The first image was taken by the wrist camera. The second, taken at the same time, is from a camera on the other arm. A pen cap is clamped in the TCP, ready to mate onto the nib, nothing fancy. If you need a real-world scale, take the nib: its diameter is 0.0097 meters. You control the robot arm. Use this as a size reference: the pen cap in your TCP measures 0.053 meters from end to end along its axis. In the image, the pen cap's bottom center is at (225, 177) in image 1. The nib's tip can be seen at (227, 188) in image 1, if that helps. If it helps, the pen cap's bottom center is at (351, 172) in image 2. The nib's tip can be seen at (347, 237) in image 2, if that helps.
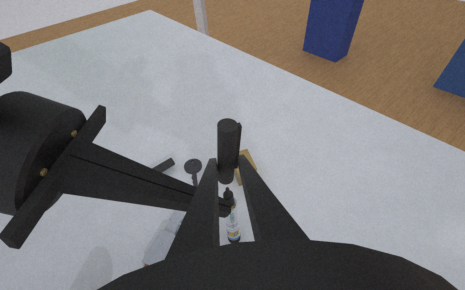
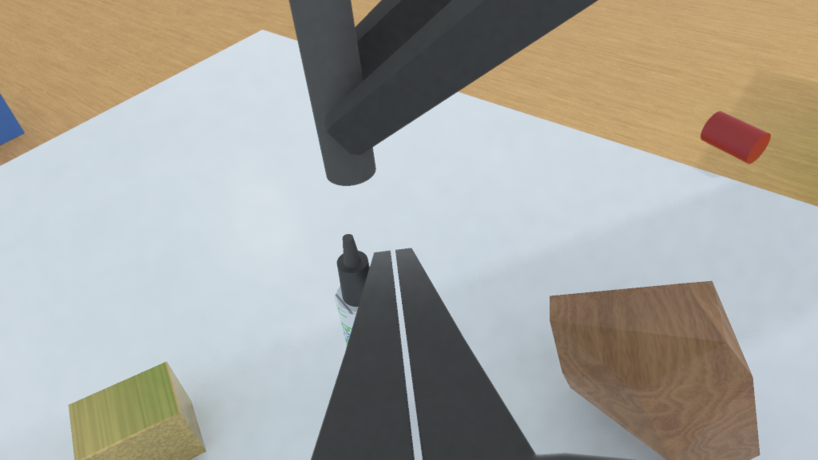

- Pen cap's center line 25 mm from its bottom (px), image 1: (226, 156)
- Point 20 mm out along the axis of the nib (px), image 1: (225, 174)
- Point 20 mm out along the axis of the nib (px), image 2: (336, 178)
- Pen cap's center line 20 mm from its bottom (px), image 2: (337, 95)
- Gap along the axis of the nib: 20.6 mm
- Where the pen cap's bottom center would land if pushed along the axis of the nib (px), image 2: (361, 234)
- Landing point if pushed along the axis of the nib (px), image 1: (227, 192)
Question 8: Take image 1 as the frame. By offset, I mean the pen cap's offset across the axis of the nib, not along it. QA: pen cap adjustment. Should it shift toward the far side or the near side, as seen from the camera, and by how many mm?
Far side, 3.8 mm
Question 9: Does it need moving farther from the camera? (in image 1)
Yes.
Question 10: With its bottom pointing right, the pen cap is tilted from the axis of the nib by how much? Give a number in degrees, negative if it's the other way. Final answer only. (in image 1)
-6
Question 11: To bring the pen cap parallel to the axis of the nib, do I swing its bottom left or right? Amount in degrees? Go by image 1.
6 deg right
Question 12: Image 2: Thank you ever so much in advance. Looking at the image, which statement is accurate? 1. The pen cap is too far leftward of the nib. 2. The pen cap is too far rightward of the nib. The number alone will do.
2
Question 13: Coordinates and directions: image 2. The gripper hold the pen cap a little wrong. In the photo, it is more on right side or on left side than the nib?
Right side
